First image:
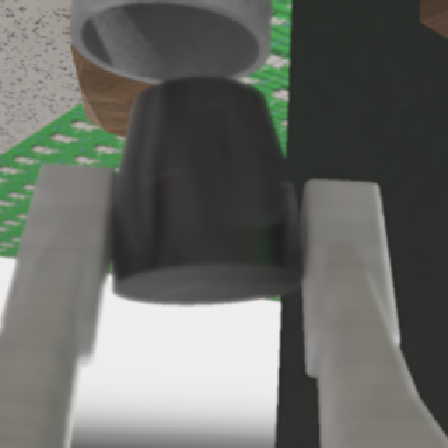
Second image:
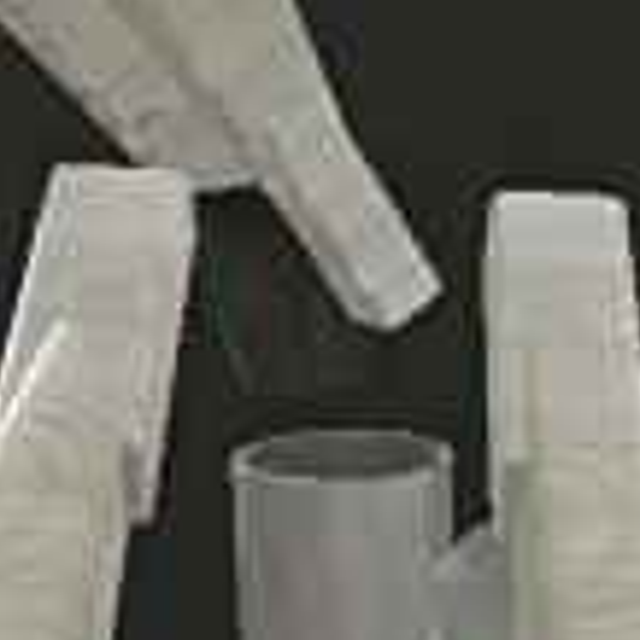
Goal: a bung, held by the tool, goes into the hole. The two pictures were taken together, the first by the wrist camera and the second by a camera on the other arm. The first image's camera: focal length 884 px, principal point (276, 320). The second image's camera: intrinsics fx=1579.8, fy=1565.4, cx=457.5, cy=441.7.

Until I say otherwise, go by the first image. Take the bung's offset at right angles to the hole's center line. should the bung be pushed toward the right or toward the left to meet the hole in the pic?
toward the left

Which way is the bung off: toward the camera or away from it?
Toward the camera, 2 mm.

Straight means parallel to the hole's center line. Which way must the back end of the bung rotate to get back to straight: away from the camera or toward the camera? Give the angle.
Away from the camera, 2°

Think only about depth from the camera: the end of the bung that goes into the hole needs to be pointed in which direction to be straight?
Toward the camera

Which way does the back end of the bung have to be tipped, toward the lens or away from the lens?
Away from the lens

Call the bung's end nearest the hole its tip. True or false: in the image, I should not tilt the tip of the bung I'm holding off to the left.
True

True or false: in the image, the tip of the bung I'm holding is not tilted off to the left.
False
